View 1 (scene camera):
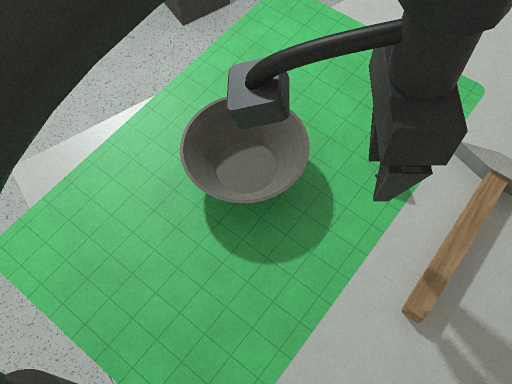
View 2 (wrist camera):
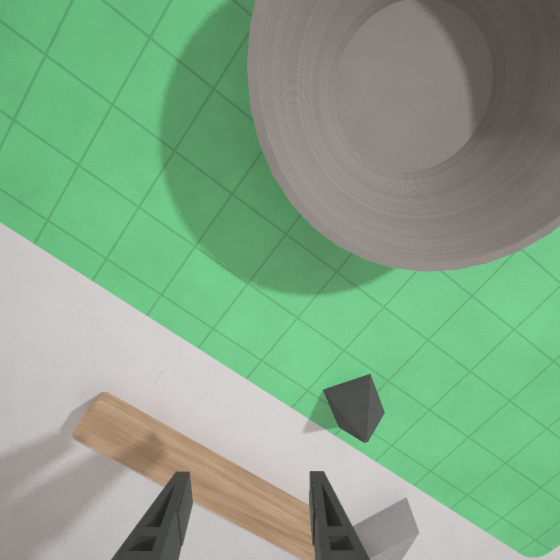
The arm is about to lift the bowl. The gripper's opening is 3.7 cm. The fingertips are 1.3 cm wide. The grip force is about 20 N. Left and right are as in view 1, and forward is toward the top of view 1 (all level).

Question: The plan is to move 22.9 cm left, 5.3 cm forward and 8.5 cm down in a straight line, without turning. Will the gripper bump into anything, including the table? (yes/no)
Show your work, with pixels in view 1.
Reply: Path of the gripper's tip: [377, 178] to [150, 176]
Height above the table: 9.8 cm to 1.3 cm
After 14.7 cm, a finger hits the bowl at [225, 197].
Answer: yes
